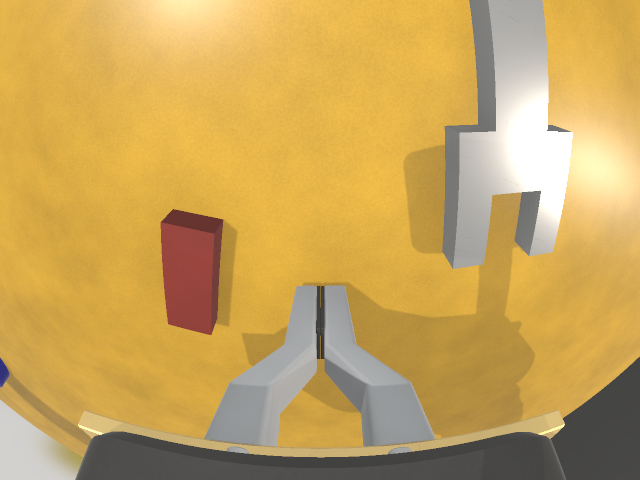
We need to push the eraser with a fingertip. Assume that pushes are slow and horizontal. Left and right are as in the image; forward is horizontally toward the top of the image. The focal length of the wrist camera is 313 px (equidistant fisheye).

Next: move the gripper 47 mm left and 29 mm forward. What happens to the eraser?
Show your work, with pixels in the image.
The push goes from (320, 302) to (193, 237).
In the image, it goes mostly left.
The center of mass is at (191, 277).
The push's line passes above the center of mass.
Pushing left, above the center of mass, turns it counterclockwise.
Answer: It slides, and turns counterclockwise by about 40° (seen from above).

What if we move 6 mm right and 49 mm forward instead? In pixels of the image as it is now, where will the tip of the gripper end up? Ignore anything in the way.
(340, 182)

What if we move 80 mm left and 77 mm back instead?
(186, 392)

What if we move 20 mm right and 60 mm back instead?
(357, 386)

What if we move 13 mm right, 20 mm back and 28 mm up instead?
(354, 389)
